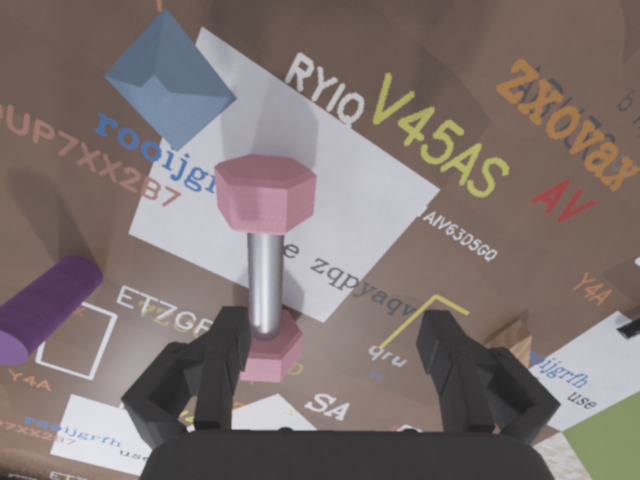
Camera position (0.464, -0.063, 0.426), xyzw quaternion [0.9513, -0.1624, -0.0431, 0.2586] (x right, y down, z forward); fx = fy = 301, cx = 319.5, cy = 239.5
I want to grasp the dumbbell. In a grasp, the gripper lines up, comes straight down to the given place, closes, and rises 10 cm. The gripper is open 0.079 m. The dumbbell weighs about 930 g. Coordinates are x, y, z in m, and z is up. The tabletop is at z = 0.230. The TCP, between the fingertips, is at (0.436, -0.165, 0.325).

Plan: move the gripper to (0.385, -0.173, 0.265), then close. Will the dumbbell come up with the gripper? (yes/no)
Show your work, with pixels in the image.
Open fingertips: (205, 284) and (322, 287)
Their height above the table: 0.035 m
Way in: clear.
The fingers overlap it by 0.002 m from their tips.
They meet a corner or a slope.
That's too steep for friction to hold.
Answer: no
